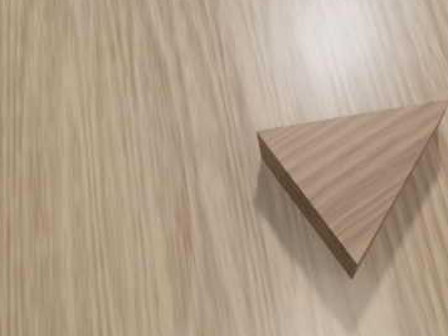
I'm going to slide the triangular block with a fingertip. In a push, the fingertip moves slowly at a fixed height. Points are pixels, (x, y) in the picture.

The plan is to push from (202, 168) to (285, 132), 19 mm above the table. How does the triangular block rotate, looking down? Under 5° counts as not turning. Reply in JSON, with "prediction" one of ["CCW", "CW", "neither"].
{"prediction": "CW"}
